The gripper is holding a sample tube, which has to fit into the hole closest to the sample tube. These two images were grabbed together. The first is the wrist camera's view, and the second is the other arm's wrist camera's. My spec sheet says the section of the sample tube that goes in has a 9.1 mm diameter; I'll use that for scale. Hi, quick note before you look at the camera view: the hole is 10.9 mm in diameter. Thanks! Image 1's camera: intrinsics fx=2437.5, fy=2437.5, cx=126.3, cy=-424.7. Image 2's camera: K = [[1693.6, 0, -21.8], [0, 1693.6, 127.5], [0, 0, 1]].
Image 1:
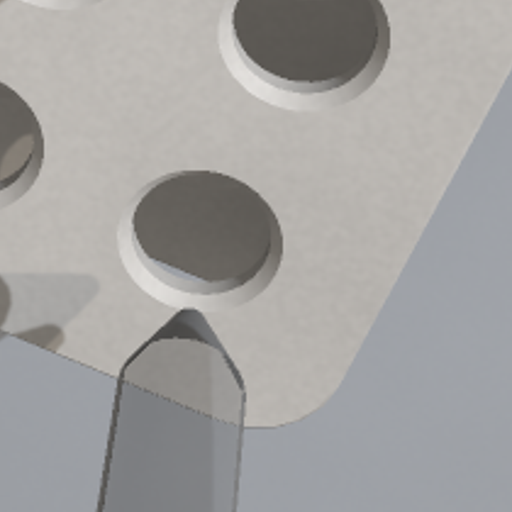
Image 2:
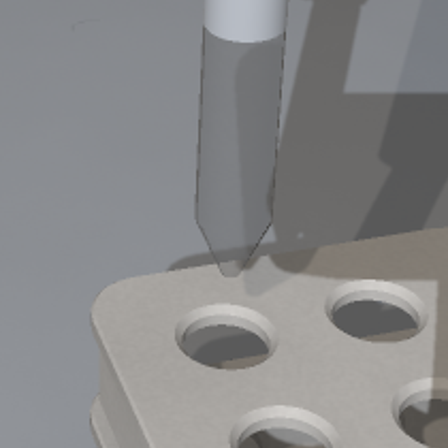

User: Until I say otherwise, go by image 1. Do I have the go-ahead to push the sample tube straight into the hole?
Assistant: Yes. It's lined up and straight, so slide it straight in.
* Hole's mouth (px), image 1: [199, 242]
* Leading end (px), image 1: [189, 321]
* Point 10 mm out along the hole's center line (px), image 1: [189, 321]
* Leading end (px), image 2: [230, 272]
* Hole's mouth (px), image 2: [226, 336]
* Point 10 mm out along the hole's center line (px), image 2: [230, 271]
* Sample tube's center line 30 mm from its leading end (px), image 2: [242, 56]
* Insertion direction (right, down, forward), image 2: [0.03, 0.85, 0.53]
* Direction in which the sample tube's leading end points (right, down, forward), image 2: [0.03, 0.85, 0.53]
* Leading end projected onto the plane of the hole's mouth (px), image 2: [226, 335]
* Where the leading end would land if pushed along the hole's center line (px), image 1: [199, 242]
